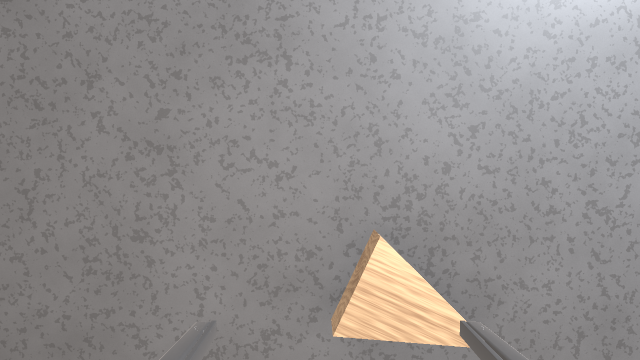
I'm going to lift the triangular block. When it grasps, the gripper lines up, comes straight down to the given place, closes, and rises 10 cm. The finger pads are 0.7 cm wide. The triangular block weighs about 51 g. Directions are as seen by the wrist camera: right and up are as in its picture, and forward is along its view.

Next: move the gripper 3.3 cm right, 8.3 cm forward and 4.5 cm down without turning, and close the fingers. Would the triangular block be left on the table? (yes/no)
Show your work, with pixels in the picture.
Open fingertips: (304, 333) and (450, 333)
Their height above the table: 0.9 cm
Way in: a finger hits the triangular block at (462, 346).
Answer: yes

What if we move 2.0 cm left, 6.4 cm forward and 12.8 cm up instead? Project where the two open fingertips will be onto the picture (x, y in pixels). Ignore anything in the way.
(220, 78) and (382, 80)

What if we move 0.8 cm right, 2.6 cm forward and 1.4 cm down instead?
(250, 328) and (451, 329)

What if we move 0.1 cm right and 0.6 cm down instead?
(220, 342) and (462, 342)
